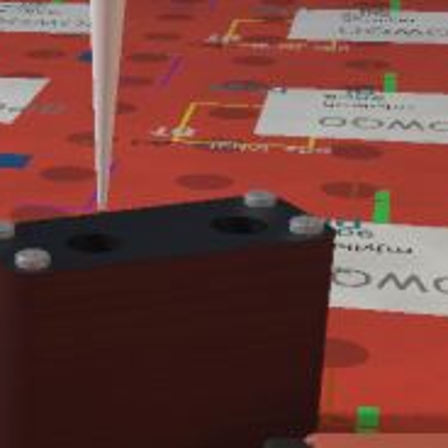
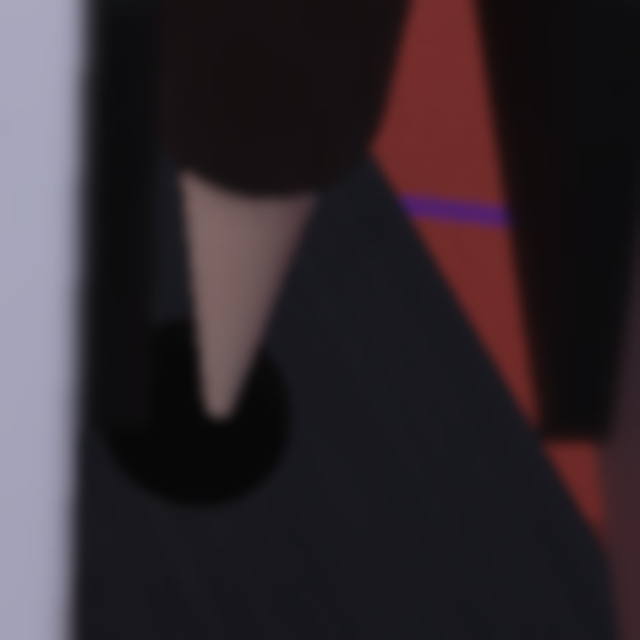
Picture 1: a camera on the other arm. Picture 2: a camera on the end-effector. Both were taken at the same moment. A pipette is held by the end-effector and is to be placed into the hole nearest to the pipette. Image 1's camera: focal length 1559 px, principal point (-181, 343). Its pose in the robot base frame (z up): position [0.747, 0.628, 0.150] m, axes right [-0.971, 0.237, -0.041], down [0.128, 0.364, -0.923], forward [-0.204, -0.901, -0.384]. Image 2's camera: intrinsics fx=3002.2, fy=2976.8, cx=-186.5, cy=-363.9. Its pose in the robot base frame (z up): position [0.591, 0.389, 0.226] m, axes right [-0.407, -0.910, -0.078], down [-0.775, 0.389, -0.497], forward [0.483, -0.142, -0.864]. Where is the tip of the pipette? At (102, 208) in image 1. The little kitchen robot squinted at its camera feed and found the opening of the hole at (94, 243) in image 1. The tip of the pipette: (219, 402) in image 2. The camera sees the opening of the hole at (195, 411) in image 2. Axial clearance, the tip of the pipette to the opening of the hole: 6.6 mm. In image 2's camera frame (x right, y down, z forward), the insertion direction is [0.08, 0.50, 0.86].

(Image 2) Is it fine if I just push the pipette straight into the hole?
Yes. It's lined up and straight, so push it straight in.
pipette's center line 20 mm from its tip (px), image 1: (104, 106)
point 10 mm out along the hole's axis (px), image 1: (95, 193)
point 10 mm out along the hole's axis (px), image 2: (201, 362)
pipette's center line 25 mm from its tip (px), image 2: (238, 262)
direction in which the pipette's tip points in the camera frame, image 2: [0.08, 0.50, 0.86]
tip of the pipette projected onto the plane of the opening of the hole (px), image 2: (215, 433)
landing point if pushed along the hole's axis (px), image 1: (101, 241)
